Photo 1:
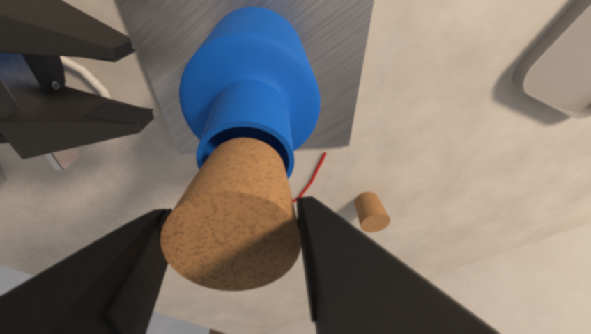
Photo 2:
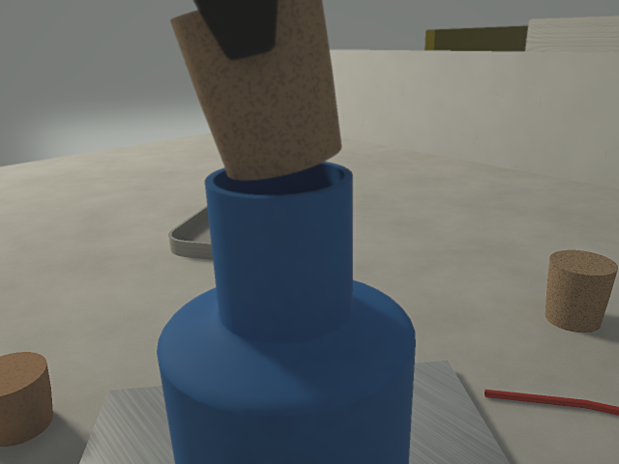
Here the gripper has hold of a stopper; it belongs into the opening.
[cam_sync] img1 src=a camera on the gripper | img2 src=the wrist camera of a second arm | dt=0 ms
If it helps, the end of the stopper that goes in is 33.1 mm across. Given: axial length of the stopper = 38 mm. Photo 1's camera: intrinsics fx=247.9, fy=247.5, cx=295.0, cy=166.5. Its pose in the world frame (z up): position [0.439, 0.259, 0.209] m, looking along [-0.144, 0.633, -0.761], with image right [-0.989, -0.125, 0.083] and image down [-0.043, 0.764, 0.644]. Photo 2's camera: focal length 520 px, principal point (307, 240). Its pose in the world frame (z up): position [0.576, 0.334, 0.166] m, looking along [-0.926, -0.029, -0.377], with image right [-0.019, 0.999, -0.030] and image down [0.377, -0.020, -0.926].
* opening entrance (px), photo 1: (246, 163)
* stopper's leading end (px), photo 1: (246, 173)
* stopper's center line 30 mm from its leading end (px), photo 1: (237, 227)
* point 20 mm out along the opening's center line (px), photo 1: (242, 201)
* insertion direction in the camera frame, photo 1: [-0.08, -0.64, 0.76]
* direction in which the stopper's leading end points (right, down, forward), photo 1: [-0.09, -0.48, 0.87]
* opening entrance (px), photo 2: (279, 175)
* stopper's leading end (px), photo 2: (284, 159)
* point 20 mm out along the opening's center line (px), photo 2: (275, 96)
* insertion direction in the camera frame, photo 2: [0.03, 0.93, 0.38]
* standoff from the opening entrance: 4 mm
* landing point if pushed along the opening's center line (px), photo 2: (285, 175)
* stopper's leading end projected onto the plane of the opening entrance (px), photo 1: (247, 166)
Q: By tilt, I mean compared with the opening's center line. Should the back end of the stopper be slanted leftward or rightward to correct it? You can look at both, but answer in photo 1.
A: It should be slanted rightward.
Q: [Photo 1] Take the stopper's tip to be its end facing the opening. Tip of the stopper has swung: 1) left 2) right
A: 2
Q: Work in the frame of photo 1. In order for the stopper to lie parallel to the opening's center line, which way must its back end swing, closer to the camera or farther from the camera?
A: farther
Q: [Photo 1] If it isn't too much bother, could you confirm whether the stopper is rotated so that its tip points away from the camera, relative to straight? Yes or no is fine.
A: Yes
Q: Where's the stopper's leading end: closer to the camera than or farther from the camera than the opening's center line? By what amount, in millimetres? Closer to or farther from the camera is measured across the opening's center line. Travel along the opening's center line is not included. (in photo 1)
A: farther, 2 mm
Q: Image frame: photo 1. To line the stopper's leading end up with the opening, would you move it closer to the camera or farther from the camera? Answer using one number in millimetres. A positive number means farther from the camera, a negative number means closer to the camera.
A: -2
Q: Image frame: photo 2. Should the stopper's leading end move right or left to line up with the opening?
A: left
